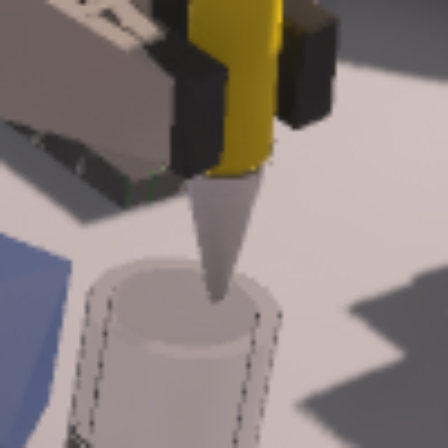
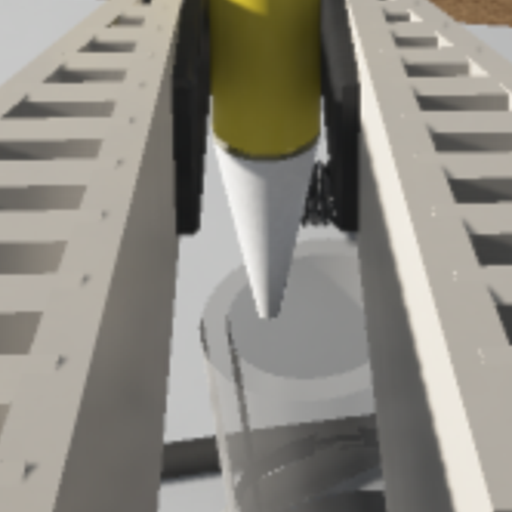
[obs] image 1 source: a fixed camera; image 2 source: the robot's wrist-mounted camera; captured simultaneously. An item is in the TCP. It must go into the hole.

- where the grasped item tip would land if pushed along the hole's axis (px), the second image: (269, 314)

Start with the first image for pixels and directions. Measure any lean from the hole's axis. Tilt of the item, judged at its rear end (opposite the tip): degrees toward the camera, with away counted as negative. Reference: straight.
5°

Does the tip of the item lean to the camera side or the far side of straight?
It leans to the far side, by 5°.
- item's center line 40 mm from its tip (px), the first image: (235, 15)
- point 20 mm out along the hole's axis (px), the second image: (291, 138)
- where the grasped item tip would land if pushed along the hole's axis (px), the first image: (216, 298)
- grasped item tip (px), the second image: (269, 312)
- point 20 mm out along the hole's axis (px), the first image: (207, 164)
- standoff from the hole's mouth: 0.3 mm
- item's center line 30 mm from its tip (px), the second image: (265, 46)
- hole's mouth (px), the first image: (184, 307)

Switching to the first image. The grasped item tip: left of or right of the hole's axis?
right

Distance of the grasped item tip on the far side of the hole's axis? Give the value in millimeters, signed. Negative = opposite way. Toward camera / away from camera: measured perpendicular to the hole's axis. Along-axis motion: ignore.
+3.1

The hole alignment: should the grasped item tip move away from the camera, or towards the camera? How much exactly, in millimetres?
towards, 3.1 mm
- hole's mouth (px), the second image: (316, 311)
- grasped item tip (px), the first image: (216, 296)

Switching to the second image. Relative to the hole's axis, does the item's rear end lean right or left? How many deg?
right, 7 deg

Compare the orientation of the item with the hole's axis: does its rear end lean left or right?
right

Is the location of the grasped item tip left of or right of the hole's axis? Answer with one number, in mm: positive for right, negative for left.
-4.9

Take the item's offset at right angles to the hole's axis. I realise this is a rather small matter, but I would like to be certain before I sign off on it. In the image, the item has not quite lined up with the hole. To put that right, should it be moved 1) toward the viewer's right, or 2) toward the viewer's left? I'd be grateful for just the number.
1
